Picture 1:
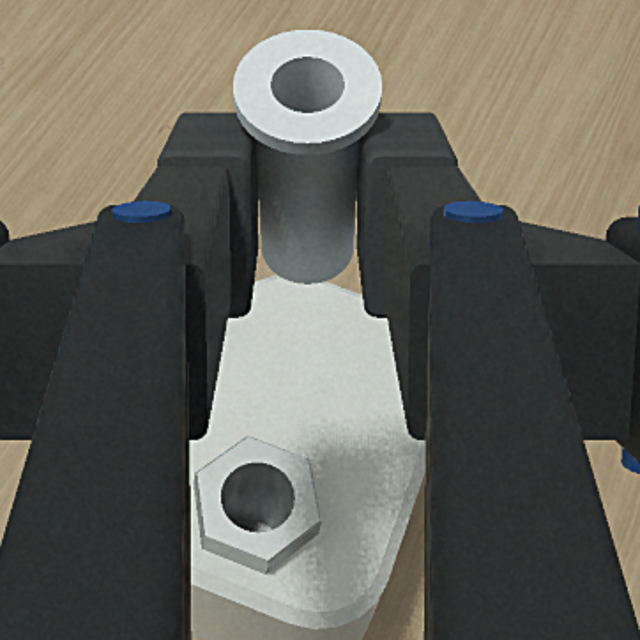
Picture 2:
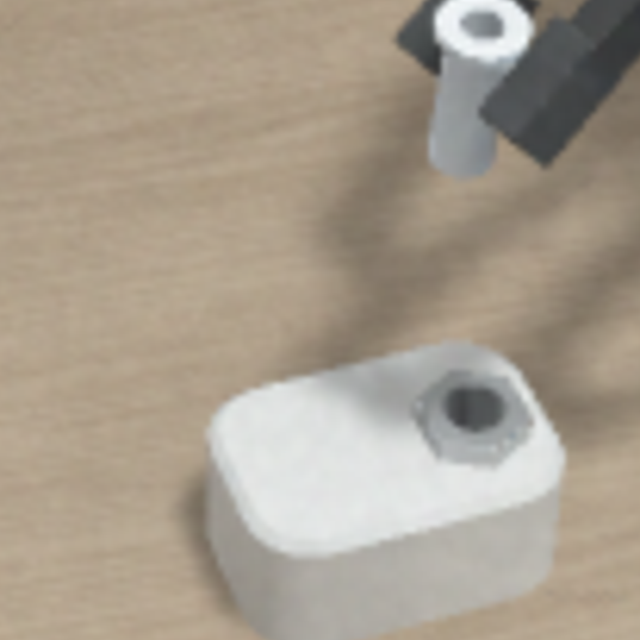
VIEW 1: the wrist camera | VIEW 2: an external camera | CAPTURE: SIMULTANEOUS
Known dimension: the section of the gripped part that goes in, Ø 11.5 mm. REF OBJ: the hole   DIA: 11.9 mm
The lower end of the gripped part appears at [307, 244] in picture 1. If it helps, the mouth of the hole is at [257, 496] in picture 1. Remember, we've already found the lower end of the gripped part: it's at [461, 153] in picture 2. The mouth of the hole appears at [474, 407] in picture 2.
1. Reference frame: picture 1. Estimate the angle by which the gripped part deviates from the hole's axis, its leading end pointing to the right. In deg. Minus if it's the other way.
6
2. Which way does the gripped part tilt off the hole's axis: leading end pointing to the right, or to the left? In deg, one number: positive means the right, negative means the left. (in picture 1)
6
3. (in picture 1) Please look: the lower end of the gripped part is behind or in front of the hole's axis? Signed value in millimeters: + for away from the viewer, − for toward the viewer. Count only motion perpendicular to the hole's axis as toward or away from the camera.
6.6
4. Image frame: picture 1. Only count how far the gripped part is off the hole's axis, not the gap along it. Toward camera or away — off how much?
6.6 mm away from the camera.
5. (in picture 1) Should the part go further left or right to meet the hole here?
left
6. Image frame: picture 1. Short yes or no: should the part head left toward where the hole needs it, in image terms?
Yes
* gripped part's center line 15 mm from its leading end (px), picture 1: [307, 170]
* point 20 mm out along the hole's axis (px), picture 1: [267, 443]
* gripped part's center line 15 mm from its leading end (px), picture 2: [472, 90]
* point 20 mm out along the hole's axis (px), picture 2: [480, 328]
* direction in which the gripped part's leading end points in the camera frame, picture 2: [-0.06, 0.72, 0.69]
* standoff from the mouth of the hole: 63.6 mm
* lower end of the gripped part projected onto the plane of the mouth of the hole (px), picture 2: [442, 418]
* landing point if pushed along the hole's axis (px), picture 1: [269, 460]
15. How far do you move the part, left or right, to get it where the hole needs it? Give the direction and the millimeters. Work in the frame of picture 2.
5.6 mm right
